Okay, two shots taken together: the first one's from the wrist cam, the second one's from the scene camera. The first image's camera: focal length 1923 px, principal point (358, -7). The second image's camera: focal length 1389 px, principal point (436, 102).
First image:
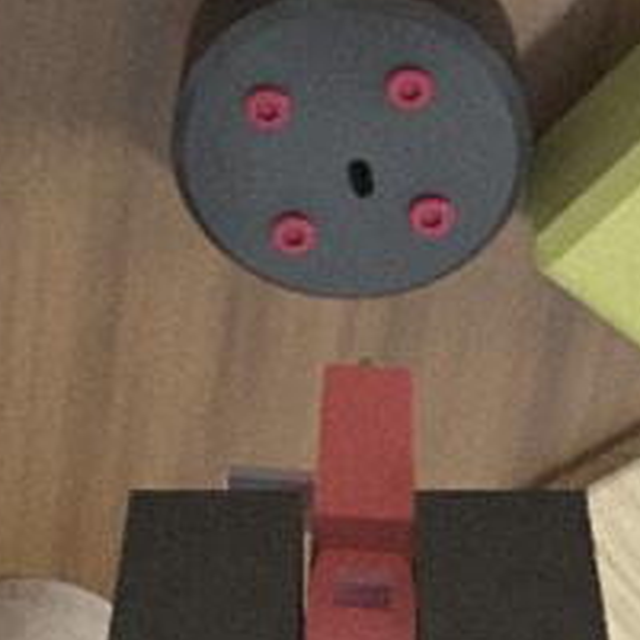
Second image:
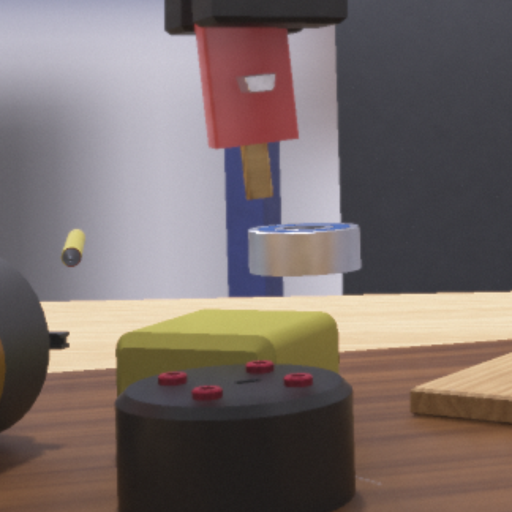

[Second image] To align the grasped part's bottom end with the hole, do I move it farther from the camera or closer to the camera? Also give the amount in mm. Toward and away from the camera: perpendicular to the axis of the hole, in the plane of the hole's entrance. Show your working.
The second image: tip at (259, 197), hole at (248, 381)
The first image: tip at (366, 377), hole at (360, 179)
Let g be the gap along the axis, d the offset away from the second image's camera, and s the offset to the right in the second image
s ≈ 2.5 mm
In the second image it looks 27.6 mm out along the axis: 0.98 g + 0.19 d = 27.6
In the first image it looks 0.6 mm across the axis (right is positive): 0.97 d - 0.26 s = 0.6
Solving: g = 27.9 mm, d = 1.3 mm
Answer: Closer, 1.3 mm

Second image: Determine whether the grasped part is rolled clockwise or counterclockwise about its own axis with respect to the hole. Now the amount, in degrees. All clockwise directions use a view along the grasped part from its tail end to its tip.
Clockwise, 13 degrees

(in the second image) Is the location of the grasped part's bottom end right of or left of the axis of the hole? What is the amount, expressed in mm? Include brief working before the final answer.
Tip at (259, 197), hole at (248, 381)
Gap along the axis ≈ 27.8 mm
Pushed straight in, it lands at (264, 378)
Its miss has a component of 16.4 px right
Scale that way ≈ 6.59 px/mm
Offset = 16.4 / 6.59 = 2.5 mm
Answer: Right, 2.5 mm

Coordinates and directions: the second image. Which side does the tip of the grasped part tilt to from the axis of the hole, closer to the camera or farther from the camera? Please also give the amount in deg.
Farther, 3 degrees
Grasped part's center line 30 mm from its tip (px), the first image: (358, 605)
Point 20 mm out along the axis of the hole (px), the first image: (360, 298)
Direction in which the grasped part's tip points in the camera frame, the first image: [0.02, -0.36, 0.93]
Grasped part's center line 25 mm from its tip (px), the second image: (241, 36)
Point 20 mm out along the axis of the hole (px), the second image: (244, 250)
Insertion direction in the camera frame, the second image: [0.03, 1.00, 0.00]
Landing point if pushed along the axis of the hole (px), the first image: (366, 203)

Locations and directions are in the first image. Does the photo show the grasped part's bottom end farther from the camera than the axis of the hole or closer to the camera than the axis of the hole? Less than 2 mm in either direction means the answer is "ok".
Farther

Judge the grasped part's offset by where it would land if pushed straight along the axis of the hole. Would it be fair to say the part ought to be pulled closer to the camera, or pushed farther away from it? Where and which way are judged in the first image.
pulled
